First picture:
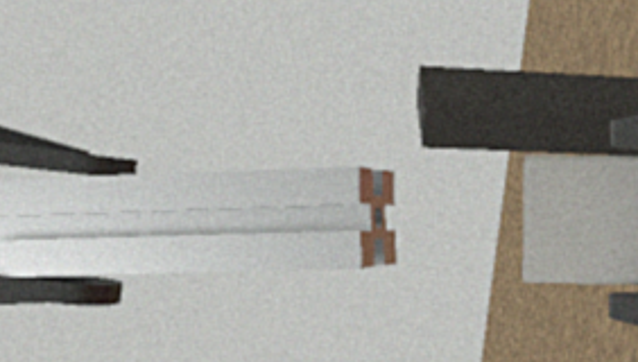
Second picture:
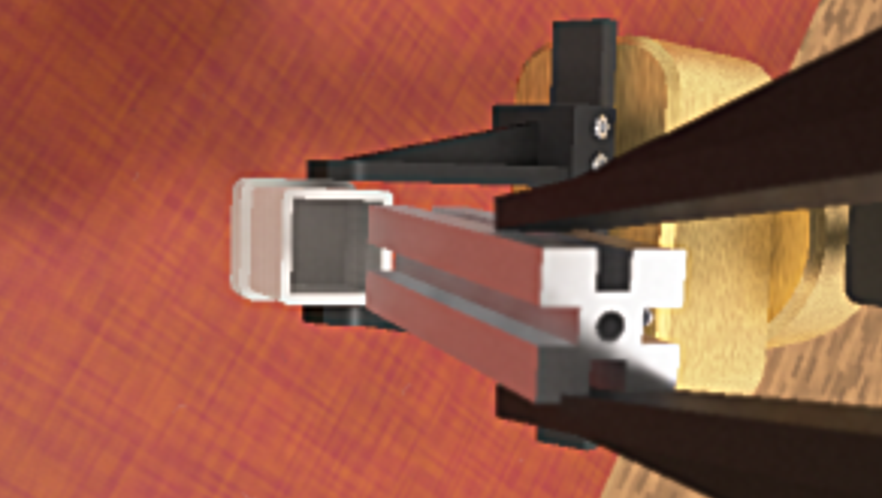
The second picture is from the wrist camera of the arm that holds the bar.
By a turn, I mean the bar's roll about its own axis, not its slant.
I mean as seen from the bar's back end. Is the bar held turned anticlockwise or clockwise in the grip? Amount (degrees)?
1 degree clockwise

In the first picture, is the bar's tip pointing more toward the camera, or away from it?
toward
